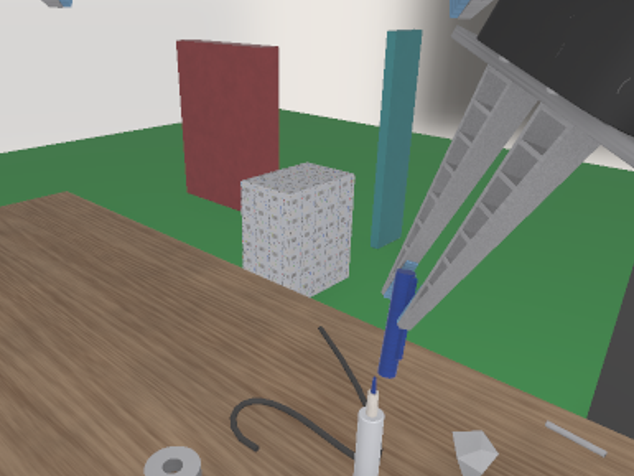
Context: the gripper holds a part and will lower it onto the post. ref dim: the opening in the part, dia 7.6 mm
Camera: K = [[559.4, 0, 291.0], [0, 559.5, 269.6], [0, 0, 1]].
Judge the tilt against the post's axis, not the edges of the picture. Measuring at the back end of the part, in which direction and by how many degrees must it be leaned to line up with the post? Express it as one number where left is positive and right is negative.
+4.4°

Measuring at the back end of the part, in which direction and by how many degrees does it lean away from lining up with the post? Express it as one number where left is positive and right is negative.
-4.4°

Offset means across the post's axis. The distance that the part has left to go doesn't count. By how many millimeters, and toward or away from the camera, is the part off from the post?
3.0 mm away from the camera.

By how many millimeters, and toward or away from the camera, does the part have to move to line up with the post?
3.0 mm toward the camera.

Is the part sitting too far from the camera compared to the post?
Yes

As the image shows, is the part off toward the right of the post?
Yes

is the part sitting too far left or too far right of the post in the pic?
too far right

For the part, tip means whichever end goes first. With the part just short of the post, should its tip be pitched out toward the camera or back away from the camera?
Back away from the camera

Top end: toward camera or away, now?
away
